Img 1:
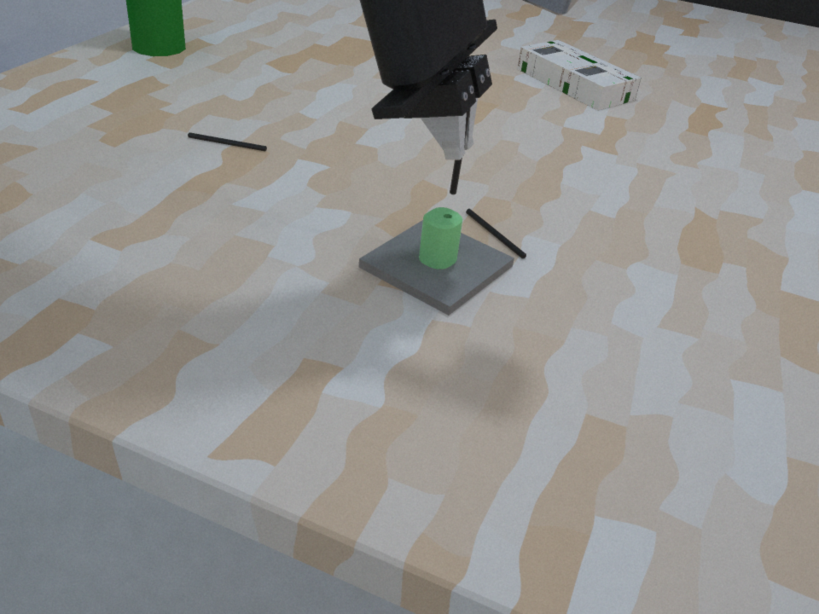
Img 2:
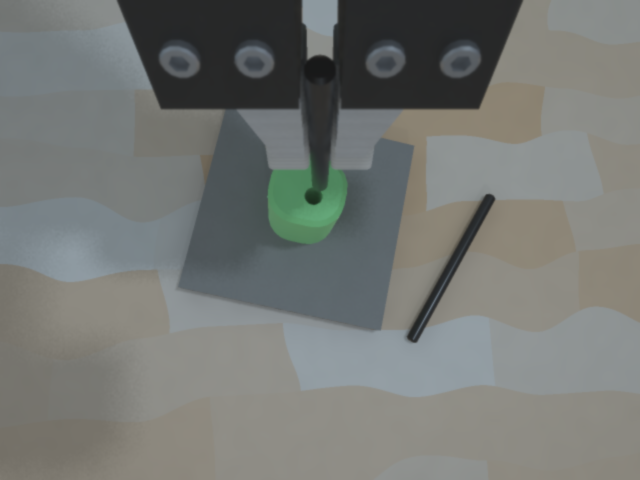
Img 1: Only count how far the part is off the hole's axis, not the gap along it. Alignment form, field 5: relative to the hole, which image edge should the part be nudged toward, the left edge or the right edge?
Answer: Left edge
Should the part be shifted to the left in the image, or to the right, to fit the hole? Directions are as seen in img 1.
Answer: It should be shifted to the left.
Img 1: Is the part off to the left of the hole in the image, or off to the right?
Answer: It's off to the right.
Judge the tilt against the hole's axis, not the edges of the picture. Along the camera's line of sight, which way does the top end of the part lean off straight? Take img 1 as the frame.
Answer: Toward the camera
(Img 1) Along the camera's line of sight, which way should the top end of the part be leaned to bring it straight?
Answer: Away from the camera
